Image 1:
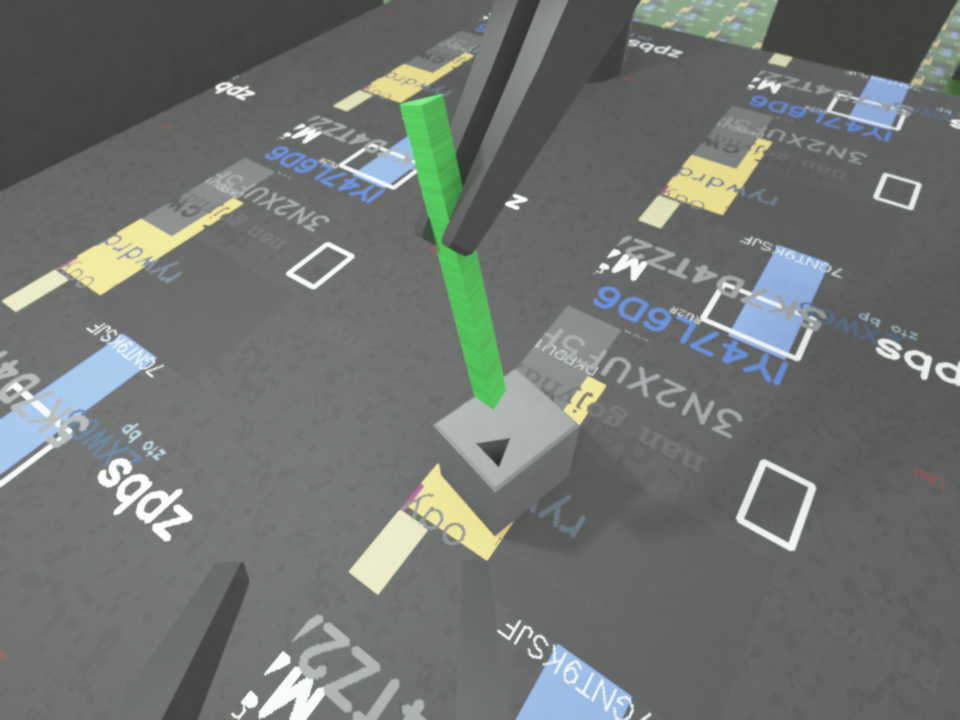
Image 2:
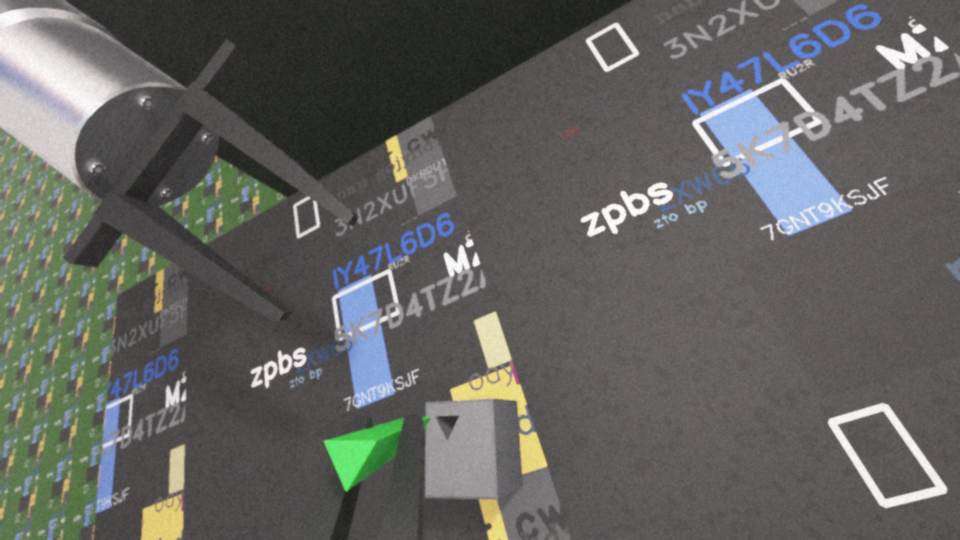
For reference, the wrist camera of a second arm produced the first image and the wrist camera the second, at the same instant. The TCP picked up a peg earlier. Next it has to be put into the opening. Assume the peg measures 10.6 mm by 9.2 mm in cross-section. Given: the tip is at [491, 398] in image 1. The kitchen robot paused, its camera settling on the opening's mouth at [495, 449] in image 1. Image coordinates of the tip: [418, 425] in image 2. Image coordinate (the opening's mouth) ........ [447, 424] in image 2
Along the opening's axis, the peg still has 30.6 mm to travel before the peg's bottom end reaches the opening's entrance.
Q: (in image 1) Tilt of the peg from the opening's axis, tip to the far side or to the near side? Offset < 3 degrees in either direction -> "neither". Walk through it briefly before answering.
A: Tip at [491, 398]
50 mm back along its center line: [457, 256]
If it were straight, that would be at [492, 286]
The difference has a component of 38.7 px to the far side
At about 2.57 px/mm, that's 38.7 / 2.57 = 15.1 mm
Its back end leans asin(15.1 / 50) = 18° that way, so its tip points to the near side
Answer: Near side
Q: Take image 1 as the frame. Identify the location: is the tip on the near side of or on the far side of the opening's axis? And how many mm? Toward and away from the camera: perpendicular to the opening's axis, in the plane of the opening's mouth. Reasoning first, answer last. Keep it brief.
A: Image 1: tip at [491, 398], opening at [495, 449]
Image 2: tip at [418, 425], opening at [447, 424]
Let g be the gap along the axis, d the offset away from image 1's camera, and s the offset to the right in image 1
s ≈ -1.4 mm
In image 1 it looks 16.1 mm out along the axis: 0.5 g + 0.87 d + 0.01 s = 16.1
In image 2 it looks 11.8 mm out along the axis: 0.44 g - 0.67 d + 0.6 s = 11.8
Solving: g = 30.4 mm, d = 1.1 mm
Answer: Far side, 1.1 mm
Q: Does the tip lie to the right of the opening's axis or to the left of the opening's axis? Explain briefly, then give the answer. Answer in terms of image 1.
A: Tip at [491, 398], opening at [495, 449]
Gap along the axis ≈ 30.6 mm
Pushed straight in, it lands at [491, 446]
Its miss has a component of 3.8 px left
Scale that way ≈ 2.74 px/mm
Offset = 3.8 / 2.74 = 1.4 mm
Answer: Left
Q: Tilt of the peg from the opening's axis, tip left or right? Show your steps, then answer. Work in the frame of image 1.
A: Tip at [491, 398]
50 mm back along its center line: [457, 256]
If it were straight, that would be at [492, 286]
The difference has a component of 36.1 px left
At about 3.77 px/mm, that's 36.1 / 3.77 = 9.6 mm
Its back end leans asin(9.6 / 50) = 11° that way, so its tip points right
Answer: Right
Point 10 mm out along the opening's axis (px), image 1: [495, 435]
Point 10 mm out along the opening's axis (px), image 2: [437, 424]
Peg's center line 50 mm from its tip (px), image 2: [392, 437]
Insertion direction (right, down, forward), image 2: [0.37, 0.31, 0.88]
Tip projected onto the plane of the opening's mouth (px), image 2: [450, 423]
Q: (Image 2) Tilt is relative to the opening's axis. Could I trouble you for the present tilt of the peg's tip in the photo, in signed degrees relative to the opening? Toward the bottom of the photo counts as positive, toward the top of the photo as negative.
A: -3°
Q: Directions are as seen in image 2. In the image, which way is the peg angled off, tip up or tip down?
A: Tip up
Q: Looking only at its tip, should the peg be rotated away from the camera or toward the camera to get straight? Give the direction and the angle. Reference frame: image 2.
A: Toward the camera, 21°
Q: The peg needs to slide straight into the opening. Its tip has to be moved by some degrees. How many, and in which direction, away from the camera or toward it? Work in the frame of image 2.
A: 21 degrees, toward the camera.
